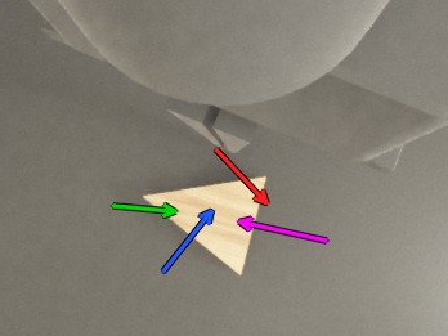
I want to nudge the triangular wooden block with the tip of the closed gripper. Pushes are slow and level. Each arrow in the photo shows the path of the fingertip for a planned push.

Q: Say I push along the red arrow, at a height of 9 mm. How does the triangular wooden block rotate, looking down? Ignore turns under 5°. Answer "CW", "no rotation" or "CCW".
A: CW
